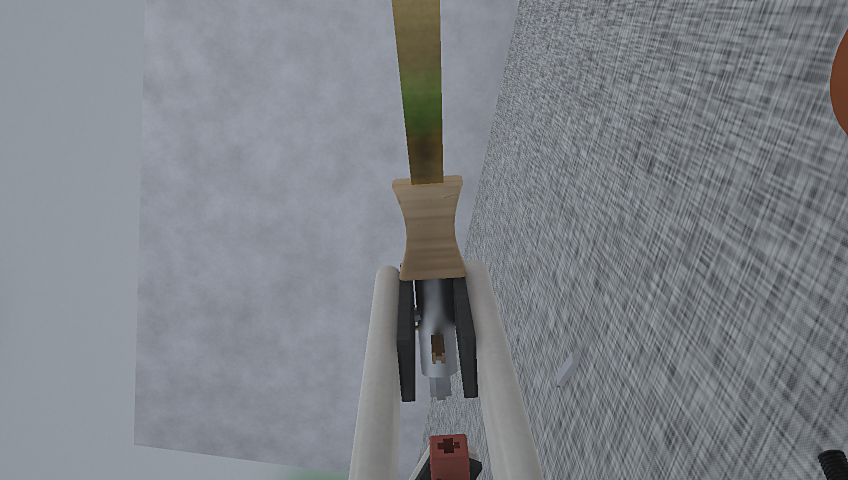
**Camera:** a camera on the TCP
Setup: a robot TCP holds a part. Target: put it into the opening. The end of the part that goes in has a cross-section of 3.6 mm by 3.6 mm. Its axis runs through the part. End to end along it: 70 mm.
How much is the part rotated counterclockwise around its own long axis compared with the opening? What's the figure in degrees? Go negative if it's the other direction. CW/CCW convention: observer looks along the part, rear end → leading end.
0
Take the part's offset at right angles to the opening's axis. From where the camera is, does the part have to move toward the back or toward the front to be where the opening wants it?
front
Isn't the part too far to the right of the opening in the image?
No
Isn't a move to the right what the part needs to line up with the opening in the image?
Yes
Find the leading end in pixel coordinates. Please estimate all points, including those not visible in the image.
(440, 394)
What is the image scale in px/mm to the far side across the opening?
3.8
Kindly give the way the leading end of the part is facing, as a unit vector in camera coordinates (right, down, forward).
[0.06, 0.93, 0.36]
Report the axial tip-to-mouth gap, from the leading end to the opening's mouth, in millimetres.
8.5
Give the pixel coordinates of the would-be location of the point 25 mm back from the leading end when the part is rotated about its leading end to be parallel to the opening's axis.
(432, 262)
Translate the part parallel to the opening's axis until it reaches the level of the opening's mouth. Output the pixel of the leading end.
(443, 434)
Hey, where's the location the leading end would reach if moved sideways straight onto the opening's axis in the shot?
(446, 404)
